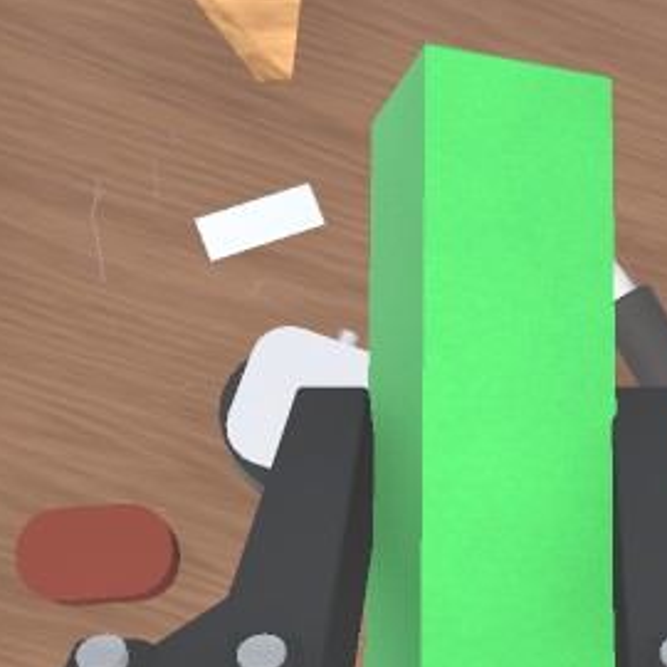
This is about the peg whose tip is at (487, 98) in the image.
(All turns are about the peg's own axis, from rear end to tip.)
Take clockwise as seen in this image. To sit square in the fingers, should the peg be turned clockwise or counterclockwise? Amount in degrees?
Counterclockwise, 22°
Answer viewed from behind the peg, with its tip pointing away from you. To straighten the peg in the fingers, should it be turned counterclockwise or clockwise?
Counterclockwise
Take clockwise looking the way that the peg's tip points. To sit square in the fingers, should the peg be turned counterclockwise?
Yes
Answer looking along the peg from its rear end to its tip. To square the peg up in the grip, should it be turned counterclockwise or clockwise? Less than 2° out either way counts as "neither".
Counterclockwise
